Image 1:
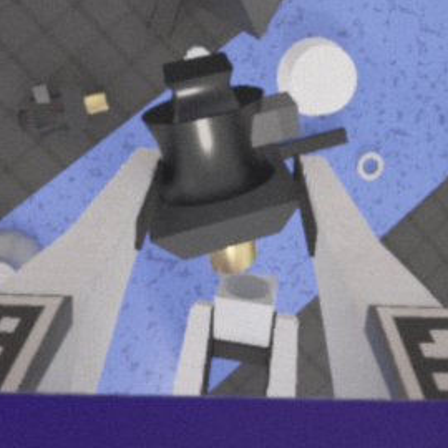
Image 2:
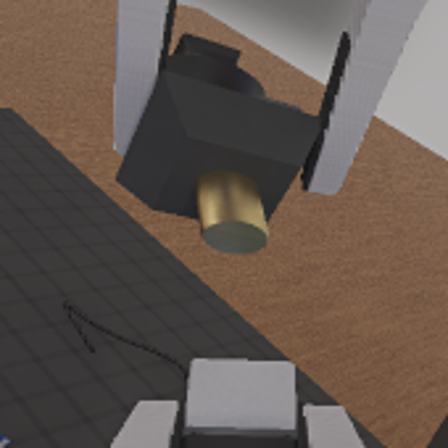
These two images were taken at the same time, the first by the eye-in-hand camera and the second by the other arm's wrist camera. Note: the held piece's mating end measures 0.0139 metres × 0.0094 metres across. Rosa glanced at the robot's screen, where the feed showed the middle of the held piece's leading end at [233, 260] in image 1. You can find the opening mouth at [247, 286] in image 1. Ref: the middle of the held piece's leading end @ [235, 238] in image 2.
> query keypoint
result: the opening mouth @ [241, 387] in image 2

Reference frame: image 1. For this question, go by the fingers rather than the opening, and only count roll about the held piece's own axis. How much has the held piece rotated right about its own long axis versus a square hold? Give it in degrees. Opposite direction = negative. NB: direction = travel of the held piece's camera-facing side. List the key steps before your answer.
Across its tip, its midline runs from [211, 267] to [256, 253]
Square in the fingers, that would run from [211, 263] to [256, 257]
So it's rolled about 13° right
So: 13
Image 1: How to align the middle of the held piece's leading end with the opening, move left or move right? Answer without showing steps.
right
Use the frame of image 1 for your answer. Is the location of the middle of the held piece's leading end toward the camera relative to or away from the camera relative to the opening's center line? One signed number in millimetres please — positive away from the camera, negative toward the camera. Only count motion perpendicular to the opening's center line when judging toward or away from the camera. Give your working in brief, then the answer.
Image 1: tip at [233, 260], opening at [247, 286]
Image 2: tip at [235, 238], opening at [241, 387]
Let g be the gap along the axis, d the offset away from image 1's camera, and s the offset to the right in image 1
s ≈ -4.6 mm
In image 1 it looks 6.3 mm out along the axis: 0.78 g + 0.63 d + 0.01 s = 6.3
In image 2 it looks 28.3 mm out along the axis: 0.73 g - 0.68 d - 0.09 s = 28.3
Solving: g = 22.1 mm, d = -17.3 mm
So: -17.3
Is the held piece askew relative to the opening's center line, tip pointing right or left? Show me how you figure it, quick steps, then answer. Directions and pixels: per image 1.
Tip at [233, 260]
50 mm back along its center line: [204, 105]
If it were straight, that would be at [244, 92]
The difference has a component of 38.0 px left
At about 3.95 px/mm, that's 38.0 / 3.95 = 9.6 mm
Its tail end leans asin(9.6 / 50) = 11° that way, so its tip points right
So: right
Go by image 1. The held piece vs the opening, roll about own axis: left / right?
right
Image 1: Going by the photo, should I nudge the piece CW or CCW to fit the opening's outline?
Nudge it 22° CW.
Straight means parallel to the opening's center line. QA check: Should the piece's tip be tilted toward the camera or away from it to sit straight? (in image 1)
The tip should be tilted 9° toward the camera.
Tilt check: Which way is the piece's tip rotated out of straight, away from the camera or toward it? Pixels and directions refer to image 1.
The tip is rotated 9° away from the camera.
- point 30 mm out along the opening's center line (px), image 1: [253, 204]
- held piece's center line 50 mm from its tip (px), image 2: [207, 88]
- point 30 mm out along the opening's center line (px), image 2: [245, 284]
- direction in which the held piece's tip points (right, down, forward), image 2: [0.16, 0.71, -0.68]
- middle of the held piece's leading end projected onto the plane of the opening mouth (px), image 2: [231, 314]
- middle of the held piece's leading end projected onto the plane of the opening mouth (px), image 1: [229, 326]
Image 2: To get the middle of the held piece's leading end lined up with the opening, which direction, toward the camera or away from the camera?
away
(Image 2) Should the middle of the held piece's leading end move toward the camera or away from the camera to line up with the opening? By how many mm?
away, 17.7 mm
